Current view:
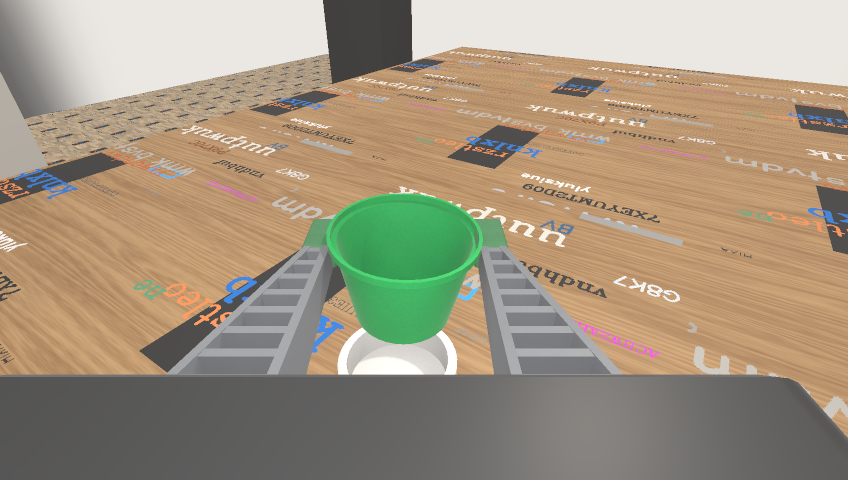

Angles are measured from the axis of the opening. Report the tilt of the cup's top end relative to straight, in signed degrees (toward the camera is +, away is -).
+3°
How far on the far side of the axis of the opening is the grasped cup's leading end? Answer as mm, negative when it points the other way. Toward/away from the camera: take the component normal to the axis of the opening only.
0.4
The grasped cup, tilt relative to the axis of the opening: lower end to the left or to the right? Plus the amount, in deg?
3 deg left
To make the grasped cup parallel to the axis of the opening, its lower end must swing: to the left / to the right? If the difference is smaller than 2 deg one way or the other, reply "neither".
Right
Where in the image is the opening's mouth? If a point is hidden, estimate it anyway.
x=397, y=357
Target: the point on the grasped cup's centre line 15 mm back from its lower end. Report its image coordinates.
x=404, y=271
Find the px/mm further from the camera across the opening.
2.3
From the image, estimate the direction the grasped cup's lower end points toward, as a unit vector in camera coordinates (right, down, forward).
[-0.05, 0.81, 0.58]
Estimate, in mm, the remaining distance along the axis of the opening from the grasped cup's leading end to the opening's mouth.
22.0 mm
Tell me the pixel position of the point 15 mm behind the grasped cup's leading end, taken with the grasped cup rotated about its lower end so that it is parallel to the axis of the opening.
x=401, y=269
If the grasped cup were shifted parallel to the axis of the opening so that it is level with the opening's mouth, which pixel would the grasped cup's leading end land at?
x=404, y=356
